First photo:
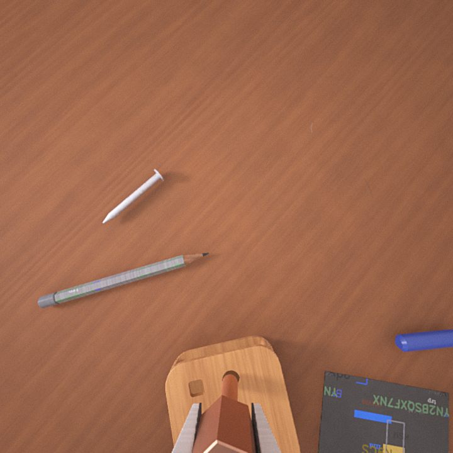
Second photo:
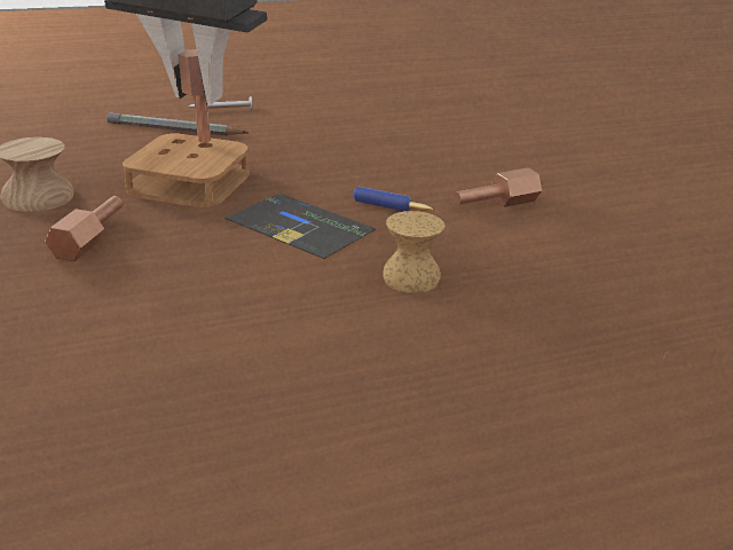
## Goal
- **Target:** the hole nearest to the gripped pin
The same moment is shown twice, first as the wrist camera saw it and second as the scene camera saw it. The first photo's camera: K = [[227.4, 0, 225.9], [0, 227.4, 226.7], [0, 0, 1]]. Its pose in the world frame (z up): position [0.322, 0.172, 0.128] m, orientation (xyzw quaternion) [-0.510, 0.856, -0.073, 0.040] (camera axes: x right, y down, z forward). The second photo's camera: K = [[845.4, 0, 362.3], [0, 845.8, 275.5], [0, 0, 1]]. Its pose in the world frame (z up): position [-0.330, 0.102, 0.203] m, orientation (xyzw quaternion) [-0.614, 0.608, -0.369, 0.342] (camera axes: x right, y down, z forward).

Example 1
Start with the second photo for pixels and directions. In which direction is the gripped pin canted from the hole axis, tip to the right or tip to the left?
right
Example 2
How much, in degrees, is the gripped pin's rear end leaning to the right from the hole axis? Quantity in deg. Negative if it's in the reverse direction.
-2.2
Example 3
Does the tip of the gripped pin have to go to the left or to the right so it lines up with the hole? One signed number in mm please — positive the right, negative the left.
+0.5
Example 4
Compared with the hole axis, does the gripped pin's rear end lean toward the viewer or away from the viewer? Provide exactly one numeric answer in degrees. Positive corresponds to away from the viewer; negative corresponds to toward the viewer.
+1.9
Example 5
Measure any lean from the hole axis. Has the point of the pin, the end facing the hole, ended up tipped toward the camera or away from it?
Toward the camera
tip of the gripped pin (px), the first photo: (230, 382)
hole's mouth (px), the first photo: (231, 380)
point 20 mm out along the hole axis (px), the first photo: (232, 399)
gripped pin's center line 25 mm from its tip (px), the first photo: (228, 408)
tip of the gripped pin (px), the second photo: (204, 140)
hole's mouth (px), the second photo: (205, 145)
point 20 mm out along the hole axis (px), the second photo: (203, 119)
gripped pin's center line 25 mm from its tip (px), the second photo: (201, 107)
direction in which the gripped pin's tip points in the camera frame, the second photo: [0.01, 0.88, 0.47]
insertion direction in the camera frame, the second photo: [-0.04, 0.87, 0.49]
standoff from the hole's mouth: 3.5 mm
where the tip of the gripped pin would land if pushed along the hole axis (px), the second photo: (204, 145)
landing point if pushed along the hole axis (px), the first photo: (229, 379)
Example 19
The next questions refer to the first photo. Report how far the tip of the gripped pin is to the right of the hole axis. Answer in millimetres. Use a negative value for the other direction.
-0.7
